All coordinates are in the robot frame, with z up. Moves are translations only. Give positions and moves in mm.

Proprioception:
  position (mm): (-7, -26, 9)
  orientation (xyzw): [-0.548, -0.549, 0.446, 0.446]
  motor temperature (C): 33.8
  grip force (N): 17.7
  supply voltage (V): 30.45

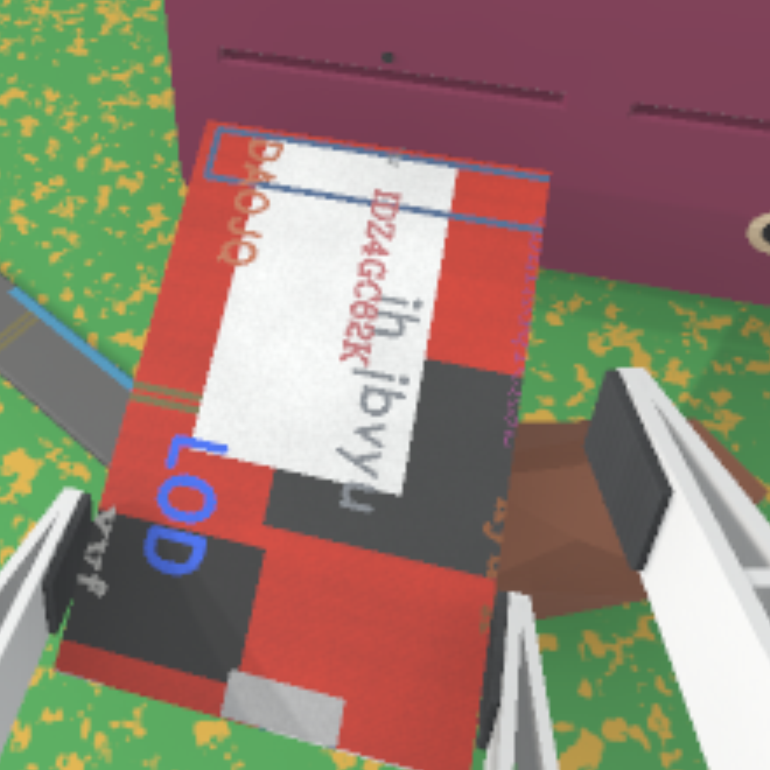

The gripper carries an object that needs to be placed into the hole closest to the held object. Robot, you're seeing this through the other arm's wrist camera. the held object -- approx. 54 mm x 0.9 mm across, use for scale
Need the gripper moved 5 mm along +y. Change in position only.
(0, 5, 0)
